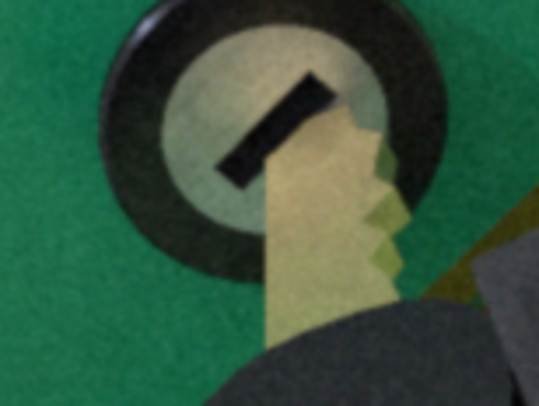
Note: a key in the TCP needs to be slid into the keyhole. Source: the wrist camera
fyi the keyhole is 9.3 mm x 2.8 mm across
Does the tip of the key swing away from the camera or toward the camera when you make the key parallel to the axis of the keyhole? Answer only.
away
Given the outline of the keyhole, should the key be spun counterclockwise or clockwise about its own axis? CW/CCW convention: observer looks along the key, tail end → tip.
counterclockwise
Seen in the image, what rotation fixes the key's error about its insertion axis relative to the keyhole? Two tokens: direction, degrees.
anticlockwise 21
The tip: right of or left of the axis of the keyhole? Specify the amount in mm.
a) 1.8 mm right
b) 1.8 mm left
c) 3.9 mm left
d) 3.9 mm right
d
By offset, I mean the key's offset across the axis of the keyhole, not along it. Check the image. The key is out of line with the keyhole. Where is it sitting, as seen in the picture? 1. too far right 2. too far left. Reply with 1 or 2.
1
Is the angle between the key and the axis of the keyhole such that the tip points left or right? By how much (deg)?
8° right
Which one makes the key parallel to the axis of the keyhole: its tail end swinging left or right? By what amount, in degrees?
8° right
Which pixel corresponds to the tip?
[335, 126]
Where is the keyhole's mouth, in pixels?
[275, 131]
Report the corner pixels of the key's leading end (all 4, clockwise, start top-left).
[309, 118], [346, 104], [361, 133], [324, 147]
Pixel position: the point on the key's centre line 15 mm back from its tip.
[341, 256]
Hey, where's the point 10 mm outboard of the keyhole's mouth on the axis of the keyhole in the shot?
[294, 197]
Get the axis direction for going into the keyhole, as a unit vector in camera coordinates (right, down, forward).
[-0.07, -0.48, 0.87]
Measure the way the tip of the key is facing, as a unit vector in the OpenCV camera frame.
[0.04, -0.59, 0.80]
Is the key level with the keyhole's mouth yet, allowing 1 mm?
yes
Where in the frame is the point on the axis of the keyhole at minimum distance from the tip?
[276, 134]
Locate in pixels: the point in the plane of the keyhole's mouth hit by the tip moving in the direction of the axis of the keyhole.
[334, 123]
